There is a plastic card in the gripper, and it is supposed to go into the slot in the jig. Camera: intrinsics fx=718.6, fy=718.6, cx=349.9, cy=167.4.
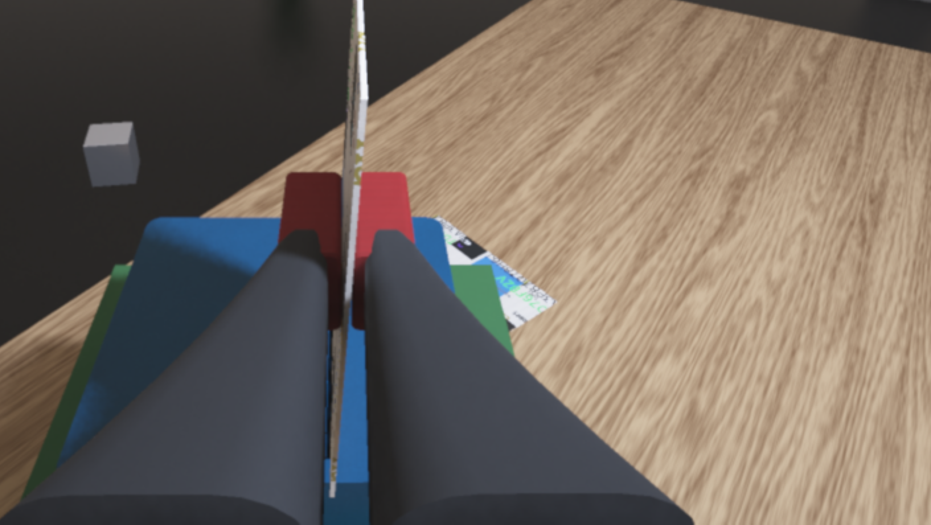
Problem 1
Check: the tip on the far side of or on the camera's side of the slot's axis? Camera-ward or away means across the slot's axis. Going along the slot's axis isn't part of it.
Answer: camera's side
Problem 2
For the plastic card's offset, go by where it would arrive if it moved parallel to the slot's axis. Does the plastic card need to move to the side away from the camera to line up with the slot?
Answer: Yes
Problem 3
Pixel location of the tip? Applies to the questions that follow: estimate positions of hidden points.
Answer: (333, 385)
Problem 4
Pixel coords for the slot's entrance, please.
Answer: (331, 356)
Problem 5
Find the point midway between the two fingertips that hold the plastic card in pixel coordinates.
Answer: (346, 208)
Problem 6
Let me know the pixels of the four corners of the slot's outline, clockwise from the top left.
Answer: (330, 281), (335, 281), (332, 453), (325, 453)
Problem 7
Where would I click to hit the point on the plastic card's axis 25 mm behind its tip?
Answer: (339, 302)
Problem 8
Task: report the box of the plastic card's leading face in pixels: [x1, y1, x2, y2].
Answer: [329, 304, 337, 491]
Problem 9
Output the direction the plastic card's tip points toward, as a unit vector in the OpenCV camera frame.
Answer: [-0.06, 0.84, 0.54]
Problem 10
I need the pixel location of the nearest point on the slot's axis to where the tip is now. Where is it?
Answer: (331, 347)
